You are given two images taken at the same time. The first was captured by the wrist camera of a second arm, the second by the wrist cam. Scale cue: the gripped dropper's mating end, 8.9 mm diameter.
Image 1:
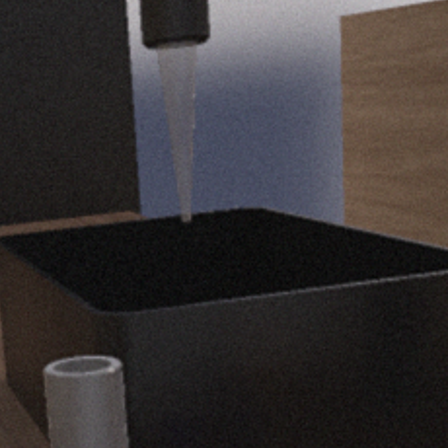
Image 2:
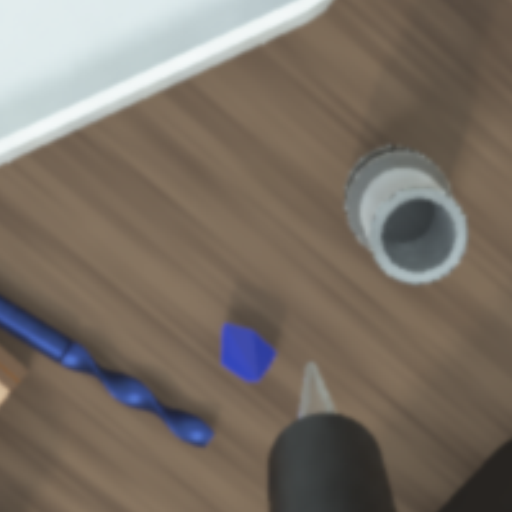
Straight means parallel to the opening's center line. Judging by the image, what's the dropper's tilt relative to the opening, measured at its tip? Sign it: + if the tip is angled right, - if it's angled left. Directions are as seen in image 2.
-3.0°
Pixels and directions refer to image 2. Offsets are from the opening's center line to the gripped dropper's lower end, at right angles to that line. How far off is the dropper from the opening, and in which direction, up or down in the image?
18.1 mm down
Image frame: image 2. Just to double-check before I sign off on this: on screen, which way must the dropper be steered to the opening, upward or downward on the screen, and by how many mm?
Upward, 18.1 mm
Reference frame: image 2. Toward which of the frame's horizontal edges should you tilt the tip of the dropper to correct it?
Toward the bottom edge
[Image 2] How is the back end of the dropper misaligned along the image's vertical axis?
Tilted down
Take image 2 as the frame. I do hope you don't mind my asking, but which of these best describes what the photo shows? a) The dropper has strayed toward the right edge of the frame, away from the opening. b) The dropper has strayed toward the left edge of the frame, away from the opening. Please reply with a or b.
b
